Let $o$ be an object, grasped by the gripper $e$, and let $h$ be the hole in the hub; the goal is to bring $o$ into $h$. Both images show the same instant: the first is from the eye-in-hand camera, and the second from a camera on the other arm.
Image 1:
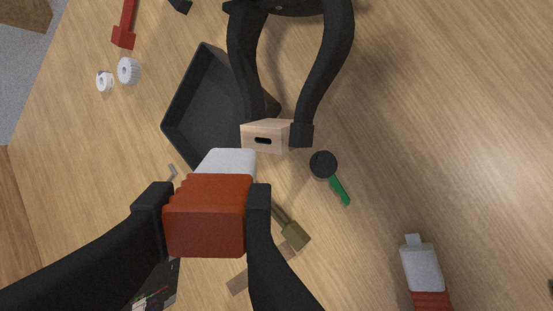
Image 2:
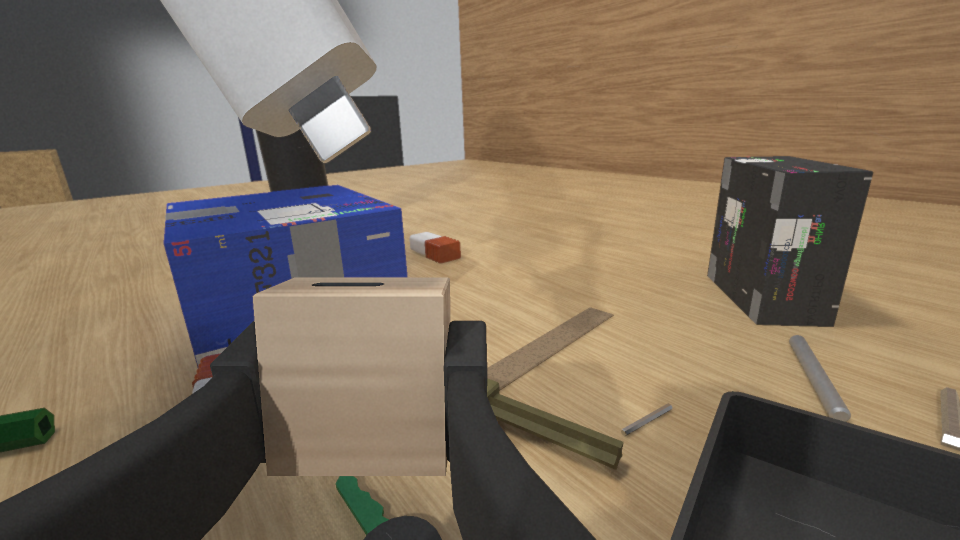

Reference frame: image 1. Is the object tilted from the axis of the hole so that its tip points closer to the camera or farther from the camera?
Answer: Farther

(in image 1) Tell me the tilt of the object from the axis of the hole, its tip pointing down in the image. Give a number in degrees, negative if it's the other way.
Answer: -17

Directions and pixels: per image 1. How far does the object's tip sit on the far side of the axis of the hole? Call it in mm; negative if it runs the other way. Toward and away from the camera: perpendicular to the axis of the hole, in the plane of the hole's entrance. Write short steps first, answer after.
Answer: Image 1: tip at (236, 155), hole at (262, 140)
Image 2: tip at (346, 147), hole at (348, 284)
Let g be the gap along the axis, d the offset away from image 1's camera, and s the offset downward in image 1
s ≈ 2.5 mm
In image 1 it looks 15.7 mm out along the axis: 0.62 g + 0.79 d - 0.01 s = 15.7
In image 2 it looks 24.0 mm out along the axis: 0.98 g + 0.02 d + 0.18 s = 24.0
Solving: g = 24.0 mm, d = 1.1 mm
Answer: 1.1
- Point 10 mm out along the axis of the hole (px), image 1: (252, 144)
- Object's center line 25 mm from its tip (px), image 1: (228, 176)
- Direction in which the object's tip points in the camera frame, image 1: [0.01, -0.37, 0.93]
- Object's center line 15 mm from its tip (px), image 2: (300, 73)
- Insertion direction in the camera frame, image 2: [0.00, 0.99, 0.15]
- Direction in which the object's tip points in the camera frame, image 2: [0.53, 0.85, 0.04]
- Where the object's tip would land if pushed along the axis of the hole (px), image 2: (352, 281)
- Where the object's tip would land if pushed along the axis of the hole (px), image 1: (262, 145)

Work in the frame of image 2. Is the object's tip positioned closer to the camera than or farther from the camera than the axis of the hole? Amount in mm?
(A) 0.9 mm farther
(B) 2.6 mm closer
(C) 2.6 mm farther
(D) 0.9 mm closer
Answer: C

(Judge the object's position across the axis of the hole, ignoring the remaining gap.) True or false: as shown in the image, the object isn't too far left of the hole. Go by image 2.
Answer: True

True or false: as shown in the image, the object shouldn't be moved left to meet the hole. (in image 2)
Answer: False
